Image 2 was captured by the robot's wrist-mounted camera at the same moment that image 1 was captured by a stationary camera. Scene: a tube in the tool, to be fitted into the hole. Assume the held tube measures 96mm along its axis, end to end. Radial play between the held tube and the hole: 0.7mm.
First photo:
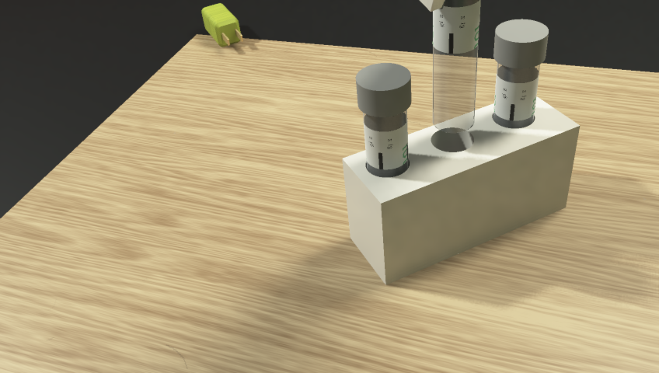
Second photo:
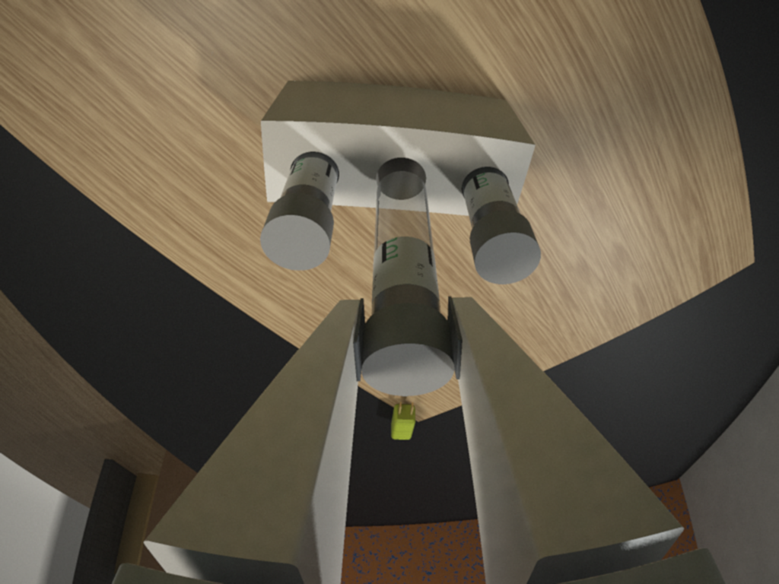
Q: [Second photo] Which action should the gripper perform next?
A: It's lined up and straight, so guide it straight in.
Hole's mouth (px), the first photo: (452, 139)
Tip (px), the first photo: (453, 122)
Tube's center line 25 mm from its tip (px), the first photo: (454, 82)
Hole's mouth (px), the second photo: (401, 179)
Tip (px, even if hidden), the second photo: (401, 191)
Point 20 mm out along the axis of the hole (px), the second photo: (402, 202)
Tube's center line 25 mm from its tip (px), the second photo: (402, 224)
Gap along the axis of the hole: 11 mm
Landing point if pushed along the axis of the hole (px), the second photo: (401, 178)
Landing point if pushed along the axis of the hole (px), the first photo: (452, 139)
